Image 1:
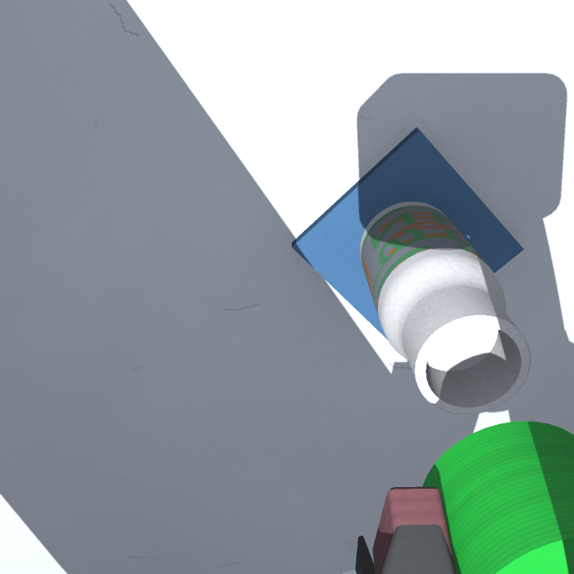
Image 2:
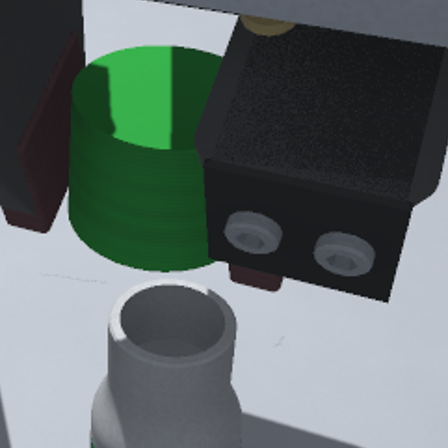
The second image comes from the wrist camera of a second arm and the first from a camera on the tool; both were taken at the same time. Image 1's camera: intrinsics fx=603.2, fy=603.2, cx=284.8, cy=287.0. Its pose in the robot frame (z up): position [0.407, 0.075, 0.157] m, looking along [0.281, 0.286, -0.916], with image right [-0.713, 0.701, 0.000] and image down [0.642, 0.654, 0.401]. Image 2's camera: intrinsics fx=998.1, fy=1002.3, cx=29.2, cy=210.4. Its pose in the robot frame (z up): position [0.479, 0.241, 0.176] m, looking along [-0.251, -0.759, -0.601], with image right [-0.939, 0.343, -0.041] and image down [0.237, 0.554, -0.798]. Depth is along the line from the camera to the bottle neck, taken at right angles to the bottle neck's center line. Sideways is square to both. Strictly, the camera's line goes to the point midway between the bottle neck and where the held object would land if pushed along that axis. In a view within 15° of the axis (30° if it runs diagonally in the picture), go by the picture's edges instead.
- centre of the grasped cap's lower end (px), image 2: (156, 213)
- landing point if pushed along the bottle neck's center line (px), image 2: (151, 339)
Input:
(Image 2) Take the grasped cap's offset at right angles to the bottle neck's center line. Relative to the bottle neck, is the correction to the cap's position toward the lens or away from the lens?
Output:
Away from the lens
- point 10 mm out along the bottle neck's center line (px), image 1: (491, 400)
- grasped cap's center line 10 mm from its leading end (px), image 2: (162, 155)
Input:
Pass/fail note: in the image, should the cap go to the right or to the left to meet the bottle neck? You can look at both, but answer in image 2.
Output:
To the right
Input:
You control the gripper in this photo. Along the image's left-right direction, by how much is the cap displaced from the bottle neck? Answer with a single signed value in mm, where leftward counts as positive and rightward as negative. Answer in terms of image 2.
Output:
+3 mm
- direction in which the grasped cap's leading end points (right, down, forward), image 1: [-0.05, -0.41, 0.91]
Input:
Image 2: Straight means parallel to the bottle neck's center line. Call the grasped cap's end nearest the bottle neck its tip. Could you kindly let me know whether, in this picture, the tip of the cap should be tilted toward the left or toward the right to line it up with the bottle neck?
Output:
The tip should be tilted toward the right.
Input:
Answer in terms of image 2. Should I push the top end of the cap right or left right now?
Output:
Left
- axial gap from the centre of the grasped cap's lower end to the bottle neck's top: 25 mm
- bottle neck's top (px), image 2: (172, 319)
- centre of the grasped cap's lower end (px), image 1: (506, 492)
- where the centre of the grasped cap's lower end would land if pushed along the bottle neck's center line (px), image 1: (460, 394)
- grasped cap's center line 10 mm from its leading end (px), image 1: (536, 548)
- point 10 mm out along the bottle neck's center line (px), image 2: (175, 271)
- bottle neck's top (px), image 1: (473, 368)
